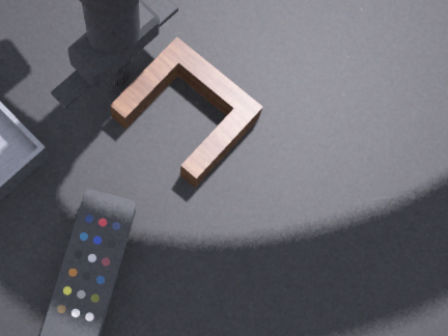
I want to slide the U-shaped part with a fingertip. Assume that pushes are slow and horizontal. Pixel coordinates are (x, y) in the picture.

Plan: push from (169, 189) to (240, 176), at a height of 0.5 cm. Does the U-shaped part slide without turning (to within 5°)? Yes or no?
No
